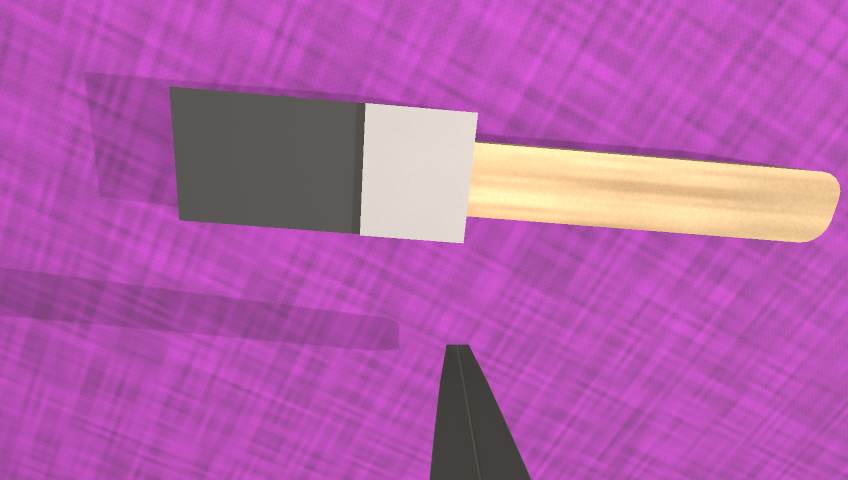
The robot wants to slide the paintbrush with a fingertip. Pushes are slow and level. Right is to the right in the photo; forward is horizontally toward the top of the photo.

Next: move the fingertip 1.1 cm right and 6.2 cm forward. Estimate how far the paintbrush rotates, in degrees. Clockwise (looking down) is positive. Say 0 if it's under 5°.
-17

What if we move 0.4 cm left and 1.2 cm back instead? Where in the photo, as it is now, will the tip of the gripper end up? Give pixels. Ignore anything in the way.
(441, 394)

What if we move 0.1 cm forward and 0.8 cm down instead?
(454, 341)
